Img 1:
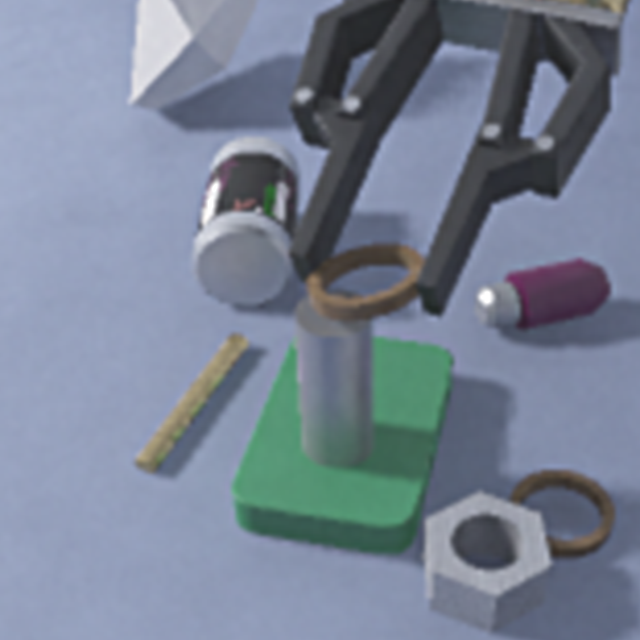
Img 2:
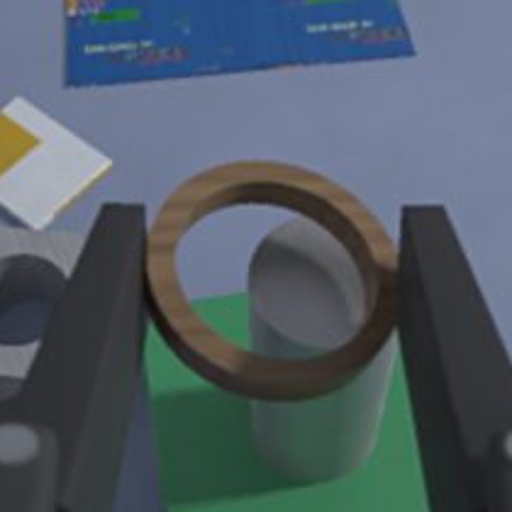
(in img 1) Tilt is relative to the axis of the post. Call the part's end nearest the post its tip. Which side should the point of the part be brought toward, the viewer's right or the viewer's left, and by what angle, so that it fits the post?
The viewer's left, 12°
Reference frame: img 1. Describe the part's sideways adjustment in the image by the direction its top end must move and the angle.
Right, 12°
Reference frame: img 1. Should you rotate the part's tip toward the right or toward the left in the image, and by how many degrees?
Toward the left, 12°
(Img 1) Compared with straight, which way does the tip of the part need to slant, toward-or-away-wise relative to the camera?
Away from the camera
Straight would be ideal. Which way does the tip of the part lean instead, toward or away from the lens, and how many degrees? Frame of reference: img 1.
Toward the lens, 6°
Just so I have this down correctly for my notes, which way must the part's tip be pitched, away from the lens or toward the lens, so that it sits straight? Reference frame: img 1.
Away
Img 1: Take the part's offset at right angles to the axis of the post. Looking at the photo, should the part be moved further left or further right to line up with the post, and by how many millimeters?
Further left, 10 mm
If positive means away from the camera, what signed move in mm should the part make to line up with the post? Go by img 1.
-2 mm
